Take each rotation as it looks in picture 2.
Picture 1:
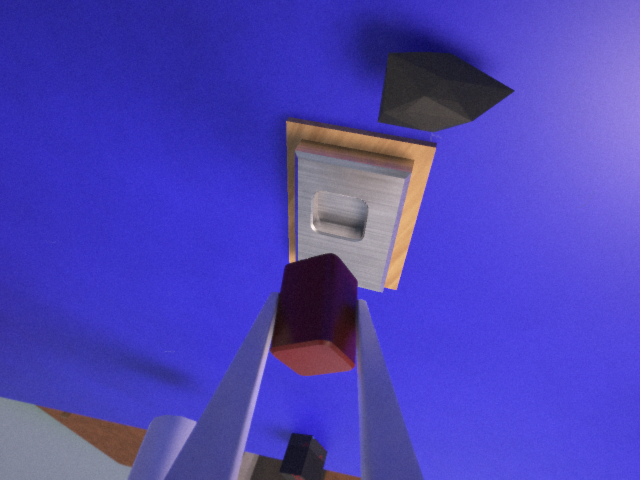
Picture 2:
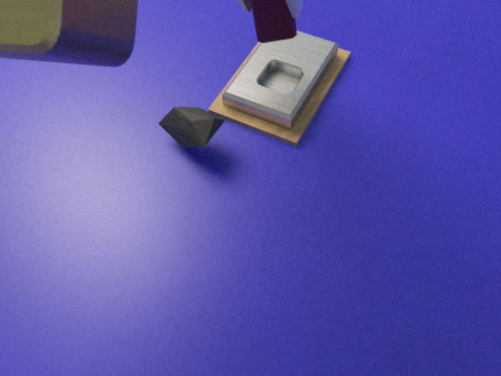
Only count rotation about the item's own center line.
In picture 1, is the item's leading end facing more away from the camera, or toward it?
away

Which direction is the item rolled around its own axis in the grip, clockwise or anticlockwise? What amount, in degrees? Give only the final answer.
31° anticlockwise
